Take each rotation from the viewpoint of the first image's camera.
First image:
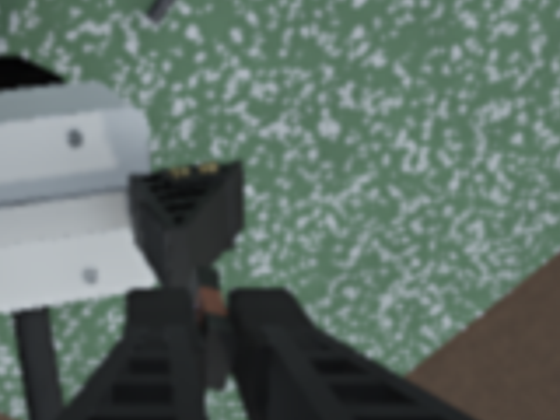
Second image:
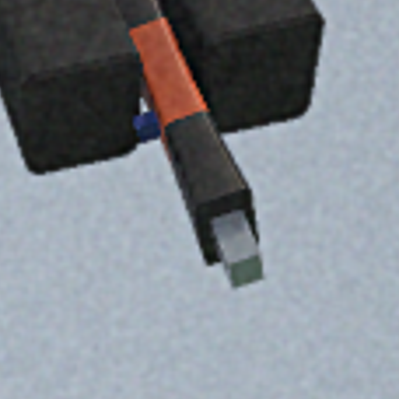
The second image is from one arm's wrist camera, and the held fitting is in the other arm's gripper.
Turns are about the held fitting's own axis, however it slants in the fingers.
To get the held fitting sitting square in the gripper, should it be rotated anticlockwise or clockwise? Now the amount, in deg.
12° anticlockwise

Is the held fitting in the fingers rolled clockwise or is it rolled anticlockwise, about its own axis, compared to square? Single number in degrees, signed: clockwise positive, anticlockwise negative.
12
